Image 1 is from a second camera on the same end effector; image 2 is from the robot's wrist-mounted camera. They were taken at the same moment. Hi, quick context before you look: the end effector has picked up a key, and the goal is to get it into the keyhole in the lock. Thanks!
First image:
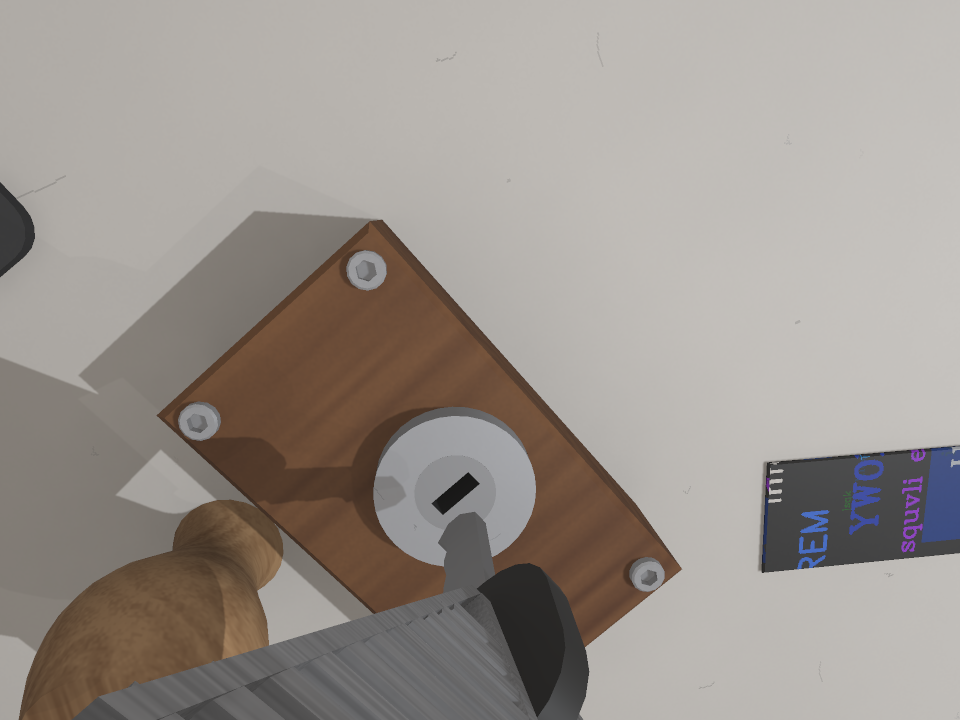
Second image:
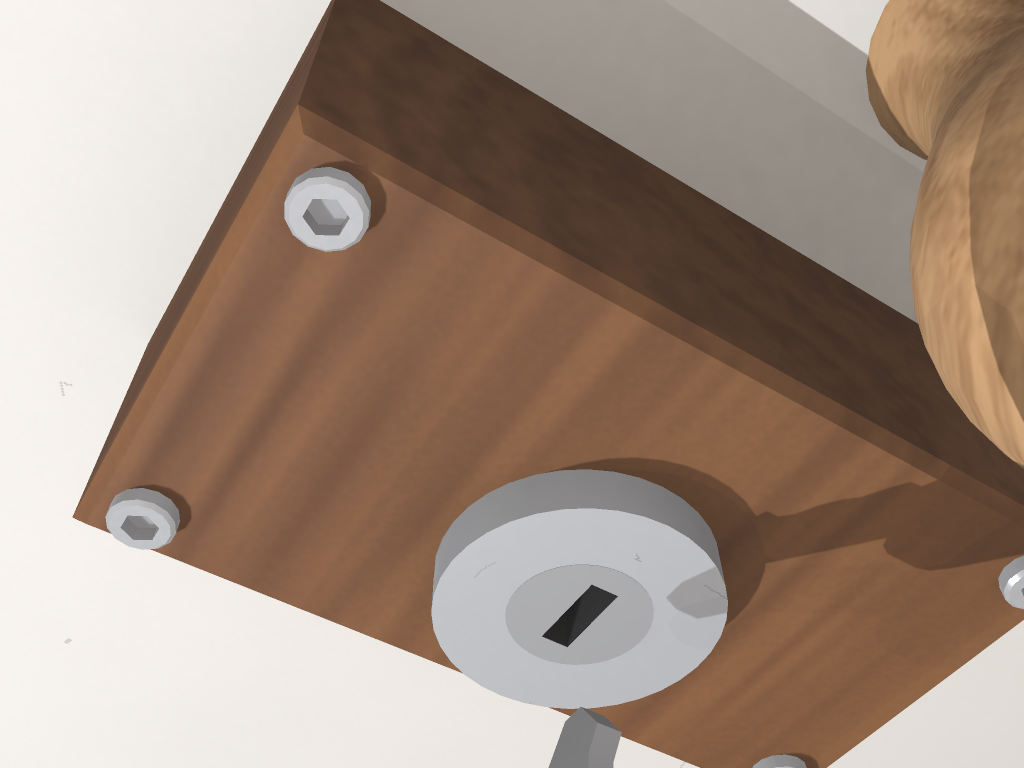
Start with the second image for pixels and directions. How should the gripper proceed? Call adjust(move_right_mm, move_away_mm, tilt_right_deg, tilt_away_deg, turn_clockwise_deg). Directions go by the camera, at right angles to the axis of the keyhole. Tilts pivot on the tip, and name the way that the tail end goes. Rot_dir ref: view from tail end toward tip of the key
adjust(0.1, -0.2, 0, 0, 0)
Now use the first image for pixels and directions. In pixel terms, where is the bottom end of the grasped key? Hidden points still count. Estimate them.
(459, 524)
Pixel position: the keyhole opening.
(455, 493)
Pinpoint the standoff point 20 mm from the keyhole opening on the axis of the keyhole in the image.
(461, 554)
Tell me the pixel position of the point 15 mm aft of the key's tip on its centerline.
(464, 579)
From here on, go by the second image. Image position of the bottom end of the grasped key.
(584, 718)
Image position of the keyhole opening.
(579, 616)
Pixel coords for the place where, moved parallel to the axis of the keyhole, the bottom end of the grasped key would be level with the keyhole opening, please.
(578, 617)
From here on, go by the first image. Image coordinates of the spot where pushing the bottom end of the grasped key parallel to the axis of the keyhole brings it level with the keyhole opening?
(456, 492)
